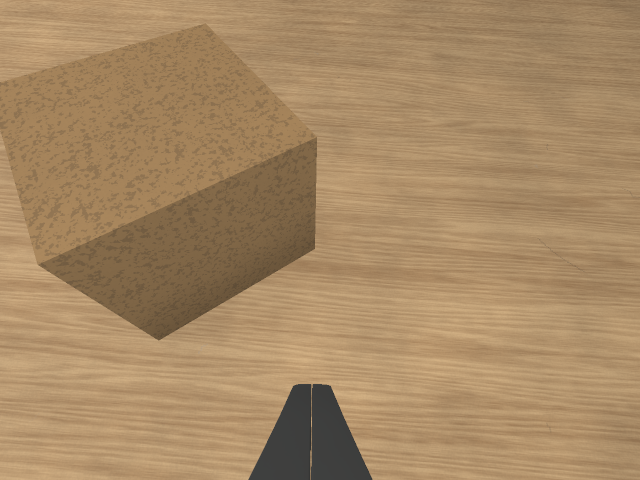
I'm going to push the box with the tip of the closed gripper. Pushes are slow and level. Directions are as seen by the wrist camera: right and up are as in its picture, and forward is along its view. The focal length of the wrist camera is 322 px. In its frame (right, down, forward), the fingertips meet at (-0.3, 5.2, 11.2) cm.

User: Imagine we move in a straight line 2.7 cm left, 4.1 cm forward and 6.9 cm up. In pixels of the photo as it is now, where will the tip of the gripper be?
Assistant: (256, 204)

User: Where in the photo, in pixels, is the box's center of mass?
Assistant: (182, 182)

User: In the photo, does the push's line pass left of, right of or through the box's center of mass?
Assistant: Right of it

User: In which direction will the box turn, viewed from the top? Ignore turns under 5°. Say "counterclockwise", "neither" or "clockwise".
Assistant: counterclockwise

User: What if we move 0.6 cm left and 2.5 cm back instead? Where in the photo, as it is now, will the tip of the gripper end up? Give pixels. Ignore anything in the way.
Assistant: (288, 432)

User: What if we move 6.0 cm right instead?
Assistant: (484, 390)
